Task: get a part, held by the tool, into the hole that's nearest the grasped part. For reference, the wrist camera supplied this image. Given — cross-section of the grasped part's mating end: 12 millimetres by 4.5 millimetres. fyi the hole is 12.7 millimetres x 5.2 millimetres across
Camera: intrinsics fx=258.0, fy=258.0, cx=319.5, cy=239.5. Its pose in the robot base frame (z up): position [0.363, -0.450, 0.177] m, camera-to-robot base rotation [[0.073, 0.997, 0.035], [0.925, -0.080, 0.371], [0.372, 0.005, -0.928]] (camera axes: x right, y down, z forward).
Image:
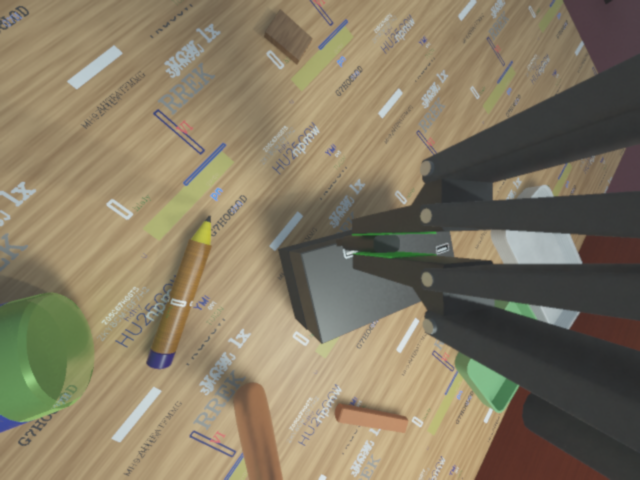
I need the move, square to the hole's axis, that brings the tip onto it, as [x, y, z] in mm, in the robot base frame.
[6.7, 10.1, 0.0]
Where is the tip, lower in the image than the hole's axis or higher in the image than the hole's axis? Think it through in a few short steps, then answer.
Tip at [344, 242], hole at [353, 251]
Gap along the axis ≈ 7.8 mm
Pushed straight in, it lands at [339, 242]
Its miss has a component of 7.7 px toward the top of the picture
Scale that way ≈ 1.48 px/mm
Offset = 7.7 / 1.48 = 5.2 mm
Answer: higher
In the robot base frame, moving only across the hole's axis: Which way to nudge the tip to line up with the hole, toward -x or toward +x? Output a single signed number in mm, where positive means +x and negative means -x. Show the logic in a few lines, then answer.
Move toward the bottom of the picture ≈ 5.2 mm, along [0.99, -0.15, 0.00]
Move away from the viewer ≈ 11.0 mm, along [0.15, 0.99, 0.00]
x: 5.2 × 0.99 + 11.0 × 0.15 = 6.8 mm
Answer: 6.8
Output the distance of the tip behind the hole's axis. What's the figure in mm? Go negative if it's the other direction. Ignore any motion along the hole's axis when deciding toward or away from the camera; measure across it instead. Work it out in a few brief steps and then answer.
Tip at [344, 242], hole at [353, 251]
Gap along the axis ≈ 7.8 mm
Pushed straight in, it lands at [339, 242]
Its miss has a component of 14.5 px toward the viewer
Scale that way ≈ 1.31 px/mm
Offset = 14.5 / 1.31 = 11.1 mm
Answer: -11.1
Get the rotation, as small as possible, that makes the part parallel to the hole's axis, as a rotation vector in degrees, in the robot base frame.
[0, 0, 0]
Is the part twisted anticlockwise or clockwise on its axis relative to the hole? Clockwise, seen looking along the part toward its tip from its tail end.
clockwise
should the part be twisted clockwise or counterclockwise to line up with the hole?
counterclockwise
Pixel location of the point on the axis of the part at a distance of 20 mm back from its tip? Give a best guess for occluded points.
[360, 243]
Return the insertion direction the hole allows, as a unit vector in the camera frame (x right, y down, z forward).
[-0.37, -0.01, 0.93]
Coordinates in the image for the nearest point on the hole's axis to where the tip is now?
[359, 251]
